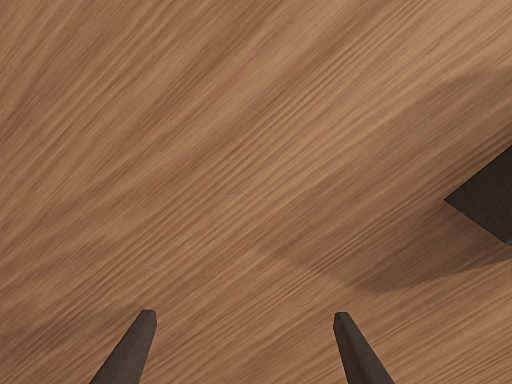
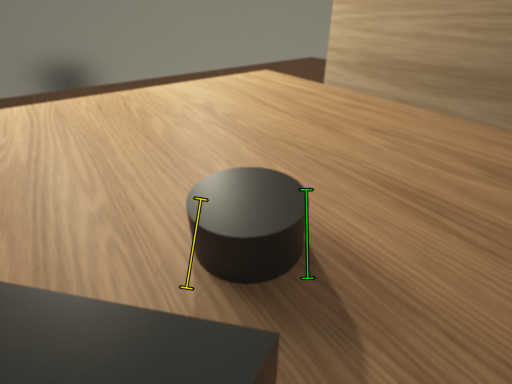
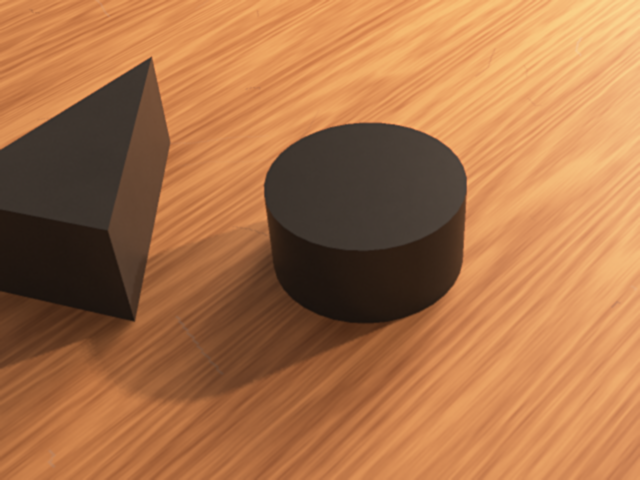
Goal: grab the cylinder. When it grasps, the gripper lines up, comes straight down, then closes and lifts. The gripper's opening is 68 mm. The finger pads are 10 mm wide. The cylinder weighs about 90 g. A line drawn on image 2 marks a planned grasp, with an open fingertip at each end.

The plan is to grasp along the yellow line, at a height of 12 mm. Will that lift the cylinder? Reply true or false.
false
